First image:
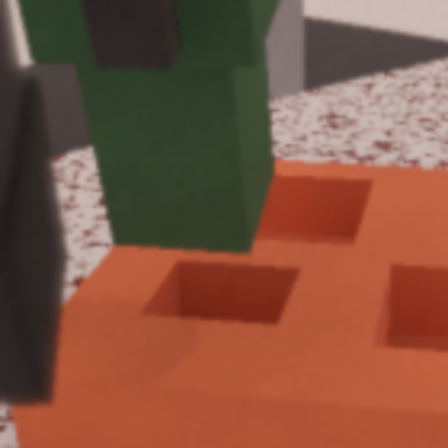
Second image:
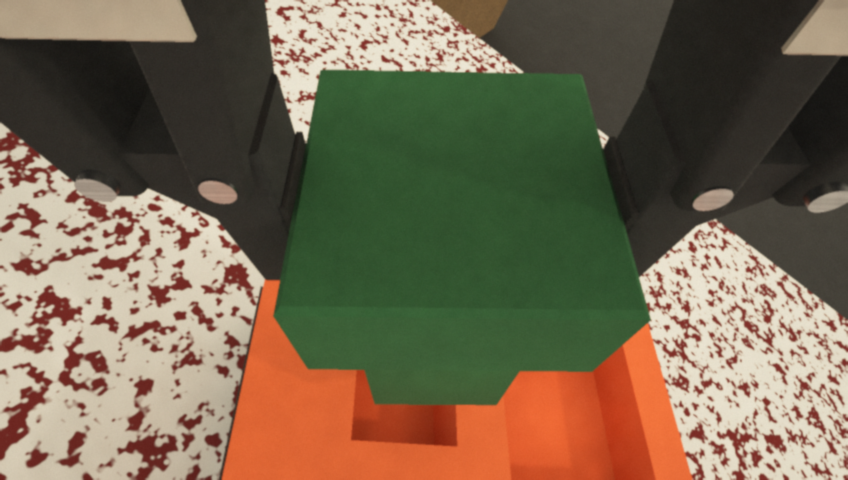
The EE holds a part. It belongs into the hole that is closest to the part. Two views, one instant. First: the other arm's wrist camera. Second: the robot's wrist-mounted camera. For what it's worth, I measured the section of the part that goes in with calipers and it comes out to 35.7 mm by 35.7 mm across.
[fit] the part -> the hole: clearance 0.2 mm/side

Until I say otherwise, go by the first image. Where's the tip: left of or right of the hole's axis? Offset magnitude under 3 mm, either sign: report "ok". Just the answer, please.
left

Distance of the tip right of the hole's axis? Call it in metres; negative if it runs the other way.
-0.0063

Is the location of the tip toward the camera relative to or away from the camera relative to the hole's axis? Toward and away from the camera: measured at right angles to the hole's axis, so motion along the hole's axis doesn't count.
away

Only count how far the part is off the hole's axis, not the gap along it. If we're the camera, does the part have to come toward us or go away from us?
toward us

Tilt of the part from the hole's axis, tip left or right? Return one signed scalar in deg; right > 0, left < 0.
4

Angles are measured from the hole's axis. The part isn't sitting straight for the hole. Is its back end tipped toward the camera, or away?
Toward

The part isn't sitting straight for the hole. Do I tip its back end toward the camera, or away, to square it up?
Away

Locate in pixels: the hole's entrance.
(224, 290)

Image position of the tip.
(196, 205)

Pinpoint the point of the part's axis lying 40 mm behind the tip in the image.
(178, 75)

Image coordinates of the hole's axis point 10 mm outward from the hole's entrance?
(222, 255)

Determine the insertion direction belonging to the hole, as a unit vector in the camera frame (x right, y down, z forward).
[0.03, 0.90, 0.44]

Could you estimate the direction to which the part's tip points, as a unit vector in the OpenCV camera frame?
[0.09, 0.71, 0.70]

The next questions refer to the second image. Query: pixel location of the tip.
(435, 345)

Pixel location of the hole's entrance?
(407, 387)

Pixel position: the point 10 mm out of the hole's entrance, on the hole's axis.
(416, 379)

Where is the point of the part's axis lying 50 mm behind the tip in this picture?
(444, 268)

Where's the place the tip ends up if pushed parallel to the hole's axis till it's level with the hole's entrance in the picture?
(411, 367)

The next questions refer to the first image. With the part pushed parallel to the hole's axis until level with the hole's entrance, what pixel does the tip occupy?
(200, 286)

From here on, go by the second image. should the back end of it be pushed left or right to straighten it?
right

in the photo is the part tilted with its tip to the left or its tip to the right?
right
